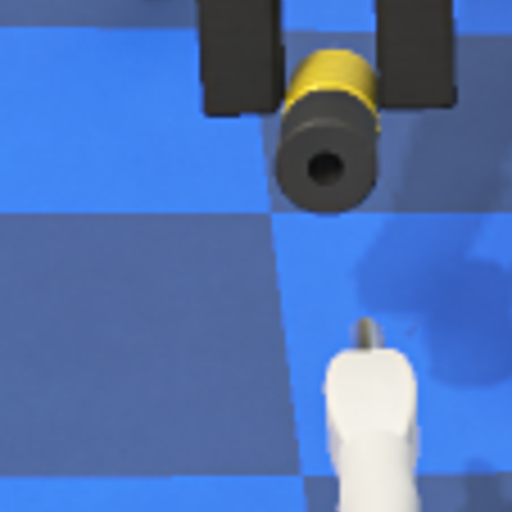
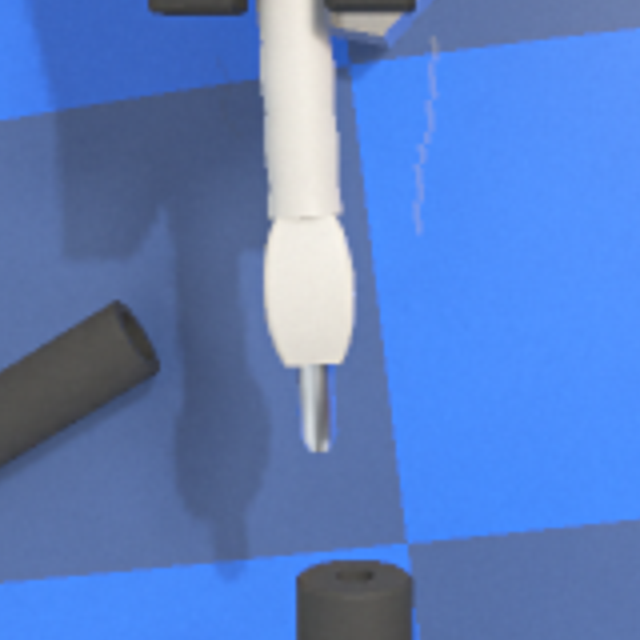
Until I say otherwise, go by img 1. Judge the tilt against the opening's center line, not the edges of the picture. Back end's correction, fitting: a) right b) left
b

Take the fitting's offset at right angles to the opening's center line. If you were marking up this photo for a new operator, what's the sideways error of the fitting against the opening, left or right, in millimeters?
Right, 5.0 mm

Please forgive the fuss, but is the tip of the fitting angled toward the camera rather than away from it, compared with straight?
Yes

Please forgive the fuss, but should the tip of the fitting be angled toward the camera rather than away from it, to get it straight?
No

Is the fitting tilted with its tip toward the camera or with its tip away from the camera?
It's tilted 5.3° with its tip toward the camera.

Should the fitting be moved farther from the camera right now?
No

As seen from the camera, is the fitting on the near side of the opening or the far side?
far

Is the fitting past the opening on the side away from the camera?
Yes
